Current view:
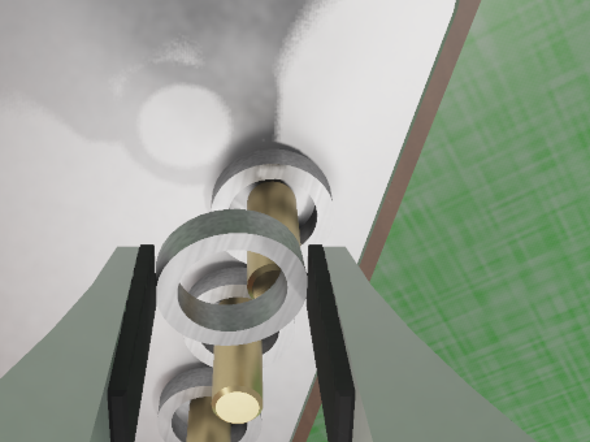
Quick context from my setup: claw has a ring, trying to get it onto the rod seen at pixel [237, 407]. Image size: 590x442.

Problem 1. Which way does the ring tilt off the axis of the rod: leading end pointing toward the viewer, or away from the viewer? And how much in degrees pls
5° toward
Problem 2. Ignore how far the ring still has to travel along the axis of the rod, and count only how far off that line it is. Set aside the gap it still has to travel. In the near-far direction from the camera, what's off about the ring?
It's too near the camera.
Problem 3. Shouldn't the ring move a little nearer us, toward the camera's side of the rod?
No
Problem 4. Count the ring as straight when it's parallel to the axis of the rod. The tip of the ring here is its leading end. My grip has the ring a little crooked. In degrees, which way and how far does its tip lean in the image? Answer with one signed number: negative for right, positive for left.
6°
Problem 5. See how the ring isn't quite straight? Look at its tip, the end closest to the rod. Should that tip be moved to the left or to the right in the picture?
Right
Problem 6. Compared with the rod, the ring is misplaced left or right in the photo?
Left
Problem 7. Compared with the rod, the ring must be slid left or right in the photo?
Right
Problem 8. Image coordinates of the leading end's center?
(229, 266)
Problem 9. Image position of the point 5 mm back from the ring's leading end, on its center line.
(232, 288)
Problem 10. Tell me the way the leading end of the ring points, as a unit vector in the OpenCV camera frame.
[-0.08, -0.61, 0.79]
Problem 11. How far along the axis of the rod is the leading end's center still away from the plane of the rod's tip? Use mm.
3.5 mm
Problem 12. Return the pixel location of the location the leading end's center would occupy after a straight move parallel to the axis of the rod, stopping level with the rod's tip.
(229, 252)
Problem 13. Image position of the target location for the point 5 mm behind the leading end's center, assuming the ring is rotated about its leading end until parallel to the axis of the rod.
(228, 286)
